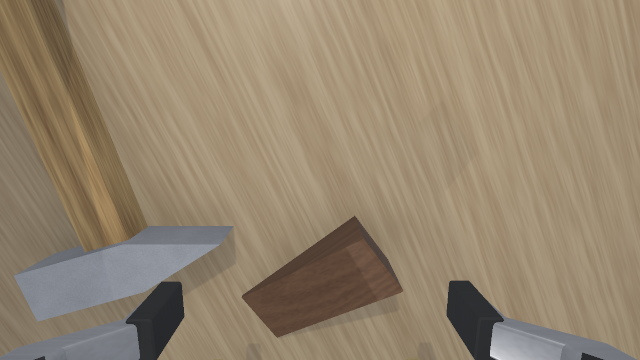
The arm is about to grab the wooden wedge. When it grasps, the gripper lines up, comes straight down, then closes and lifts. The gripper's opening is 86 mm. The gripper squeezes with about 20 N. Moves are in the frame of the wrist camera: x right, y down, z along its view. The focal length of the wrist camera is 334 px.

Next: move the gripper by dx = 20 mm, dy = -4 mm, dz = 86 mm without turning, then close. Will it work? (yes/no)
no

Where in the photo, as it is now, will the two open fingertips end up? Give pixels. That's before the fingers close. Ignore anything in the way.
(278, 239) and (425, 239)

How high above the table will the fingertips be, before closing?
21 mm

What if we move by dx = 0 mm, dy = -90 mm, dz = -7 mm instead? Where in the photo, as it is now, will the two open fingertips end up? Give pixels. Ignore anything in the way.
(174, 11) and (455, 13)
